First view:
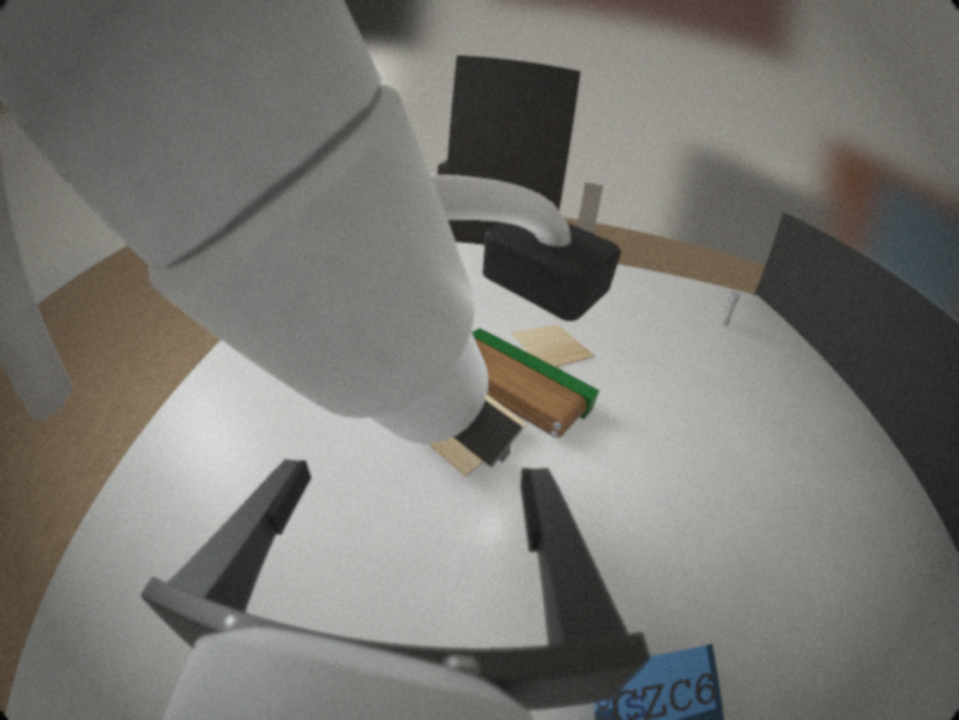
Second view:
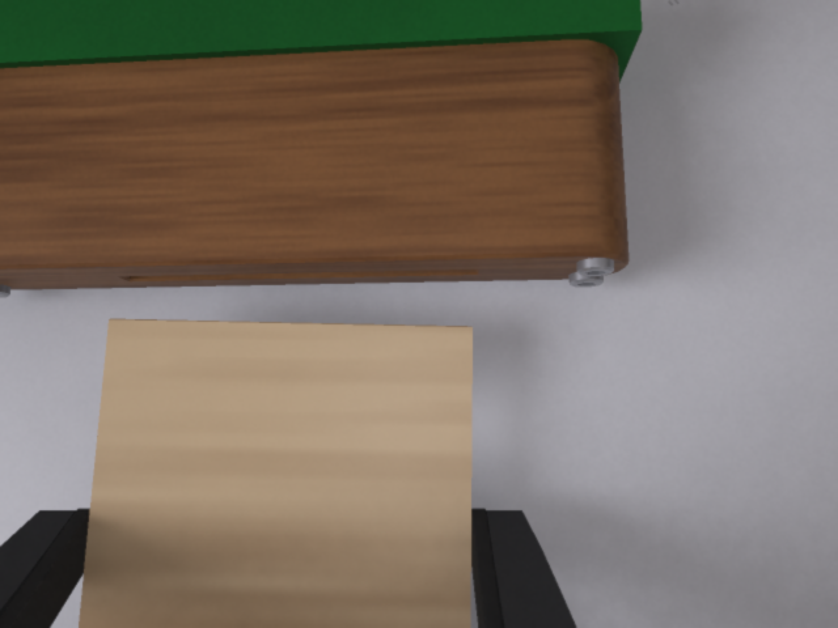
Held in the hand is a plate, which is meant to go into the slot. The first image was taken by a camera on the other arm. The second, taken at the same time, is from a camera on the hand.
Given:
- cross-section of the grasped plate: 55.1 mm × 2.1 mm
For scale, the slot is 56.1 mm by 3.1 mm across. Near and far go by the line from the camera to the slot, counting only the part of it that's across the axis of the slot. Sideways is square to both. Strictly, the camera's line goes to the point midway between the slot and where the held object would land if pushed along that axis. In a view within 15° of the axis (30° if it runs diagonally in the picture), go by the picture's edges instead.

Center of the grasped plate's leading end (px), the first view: [494, 401]
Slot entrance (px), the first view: [501, 397]
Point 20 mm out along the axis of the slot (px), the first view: [482, 411]
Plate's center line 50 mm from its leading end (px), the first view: [441, 439]
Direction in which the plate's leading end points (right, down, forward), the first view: [0.66, -0.39, 0.65]
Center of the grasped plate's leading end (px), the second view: [291, 323]
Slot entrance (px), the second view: [296, 275]
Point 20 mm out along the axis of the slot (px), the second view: [292, 404]
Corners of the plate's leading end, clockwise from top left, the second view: [110, 318], [470, 325], [469, 327], [116, 320]
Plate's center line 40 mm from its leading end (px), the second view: [277, 600]
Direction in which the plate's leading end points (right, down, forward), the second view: [0.02, -0.99, 0.16]
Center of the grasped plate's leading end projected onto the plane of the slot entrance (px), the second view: [293, 273]
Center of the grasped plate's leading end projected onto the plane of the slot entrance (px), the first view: [501, 396]
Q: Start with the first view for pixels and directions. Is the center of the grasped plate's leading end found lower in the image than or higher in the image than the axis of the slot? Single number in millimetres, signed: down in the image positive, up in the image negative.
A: -0.9
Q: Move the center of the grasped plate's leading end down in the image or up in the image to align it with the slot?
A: Down
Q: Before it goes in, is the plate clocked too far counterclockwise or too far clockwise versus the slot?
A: clockwise
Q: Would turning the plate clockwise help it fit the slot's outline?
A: No.
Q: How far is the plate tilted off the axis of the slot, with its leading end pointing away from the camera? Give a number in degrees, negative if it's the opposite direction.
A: -1
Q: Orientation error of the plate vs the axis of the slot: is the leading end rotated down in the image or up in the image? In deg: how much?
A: Down, 1°
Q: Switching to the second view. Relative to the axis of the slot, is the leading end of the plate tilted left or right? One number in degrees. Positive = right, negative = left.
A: 1
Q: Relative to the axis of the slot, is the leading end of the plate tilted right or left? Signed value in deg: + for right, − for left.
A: 1
